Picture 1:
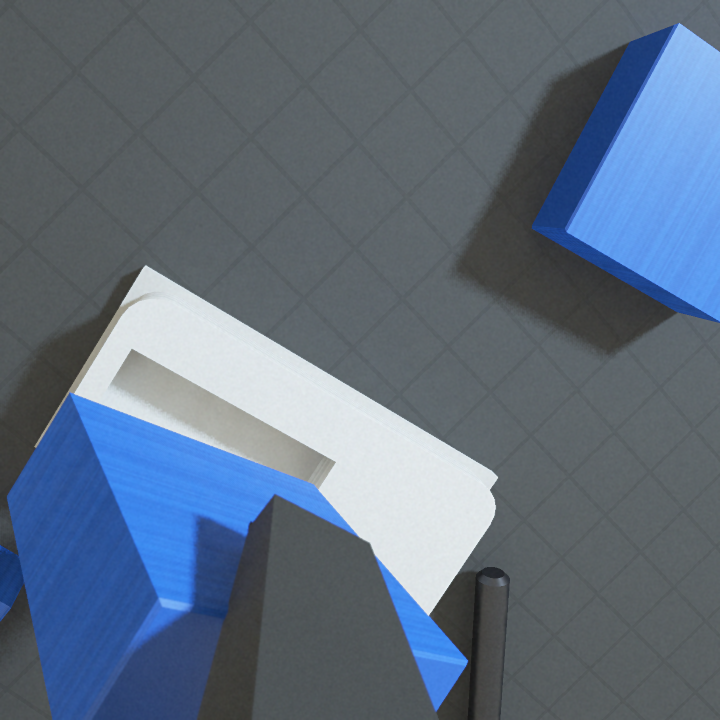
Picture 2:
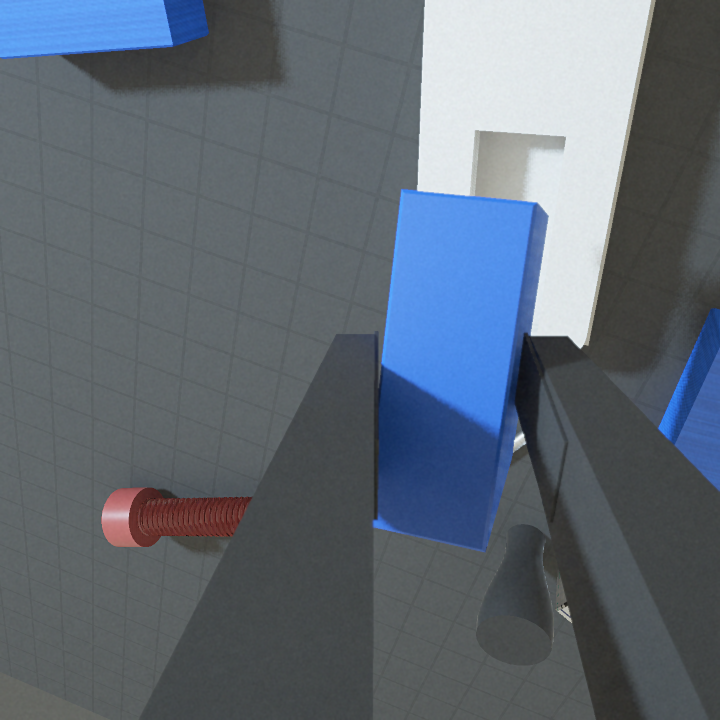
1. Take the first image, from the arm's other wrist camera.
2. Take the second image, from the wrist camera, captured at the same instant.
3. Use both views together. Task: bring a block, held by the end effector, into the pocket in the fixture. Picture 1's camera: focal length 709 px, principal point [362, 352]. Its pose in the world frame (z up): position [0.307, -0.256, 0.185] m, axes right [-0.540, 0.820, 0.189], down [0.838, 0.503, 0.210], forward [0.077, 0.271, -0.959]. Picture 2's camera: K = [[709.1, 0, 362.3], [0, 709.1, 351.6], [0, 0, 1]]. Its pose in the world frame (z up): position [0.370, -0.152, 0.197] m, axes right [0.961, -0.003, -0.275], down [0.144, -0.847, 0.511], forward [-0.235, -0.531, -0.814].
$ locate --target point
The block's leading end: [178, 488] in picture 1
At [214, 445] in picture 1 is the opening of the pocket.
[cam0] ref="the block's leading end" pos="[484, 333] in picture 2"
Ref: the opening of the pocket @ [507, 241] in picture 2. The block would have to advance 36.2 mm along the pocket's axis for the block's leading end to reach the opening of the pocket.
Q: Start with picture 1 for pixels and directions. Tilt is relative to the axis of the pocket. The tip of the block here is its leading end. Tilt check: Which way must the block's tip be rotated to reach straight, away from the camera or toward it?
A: The tip must be rotated 9° away from the camera.

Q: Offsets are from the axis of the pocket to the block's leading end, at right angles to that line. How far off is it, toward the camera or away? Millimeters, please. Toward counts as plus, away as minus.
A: +3.9 mm

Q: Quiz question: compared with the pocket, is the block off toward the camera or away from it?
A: Toward it

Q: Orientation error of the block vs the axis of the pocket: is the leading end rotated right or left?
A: left

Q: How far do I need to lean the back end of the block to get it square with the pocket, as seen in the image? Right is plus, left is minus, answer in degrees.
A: -21°
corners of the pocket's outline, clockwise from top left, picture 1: [131, 348], [336, 462], [289, 533], [83, 427]
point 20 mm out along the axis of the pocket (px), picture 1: [213, 476]
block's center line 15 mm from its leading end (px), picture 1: [203, 532]
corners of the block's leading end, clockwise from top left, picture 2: [458, 209], [545, 218], [510, 454], [428, 438]
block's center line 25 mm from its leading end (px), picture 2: [469, 348]
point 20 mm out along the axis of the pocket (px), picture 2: [498, 273]
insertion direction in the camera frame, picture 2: [0.28, -0.51, 0.81]
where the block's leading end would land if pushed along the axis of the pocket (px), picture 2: [502, 268]
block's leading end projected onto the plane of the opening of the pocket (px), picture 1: [187, 428]
